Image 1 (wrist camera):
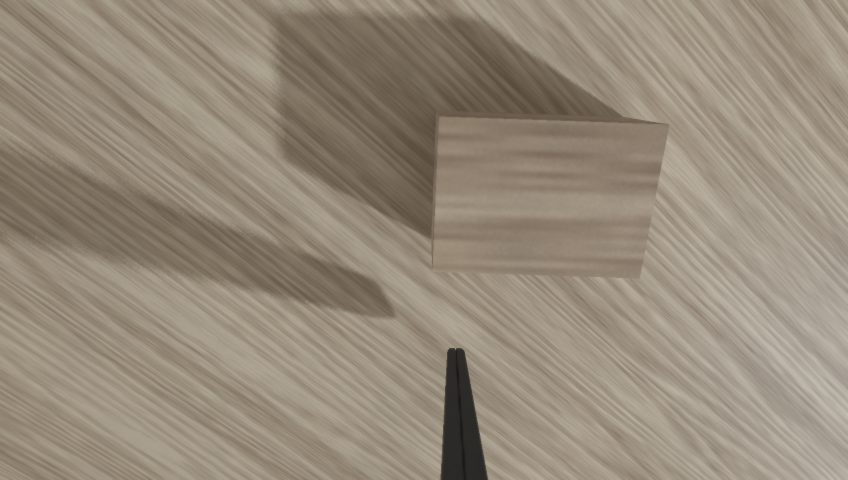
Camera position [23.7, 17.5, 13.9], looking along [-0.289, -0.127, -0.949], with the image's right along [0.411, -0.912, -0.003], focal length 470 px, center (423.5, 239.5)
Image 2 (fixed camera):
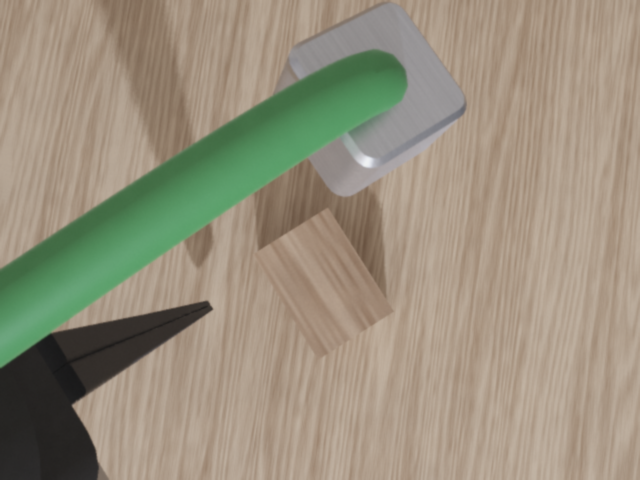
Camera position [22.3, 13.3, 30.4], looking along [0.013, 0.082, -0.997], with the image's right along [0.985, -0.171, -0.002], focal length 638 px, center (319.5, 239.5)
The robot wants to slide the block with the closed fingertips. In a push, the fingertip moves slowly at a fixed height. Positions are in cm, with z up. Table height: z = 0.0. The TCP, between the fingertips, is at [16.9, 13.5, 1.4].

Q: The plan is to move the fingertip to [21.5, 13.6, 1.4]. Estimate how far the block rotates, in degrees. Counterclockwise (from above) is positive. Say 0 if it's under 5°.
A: 0
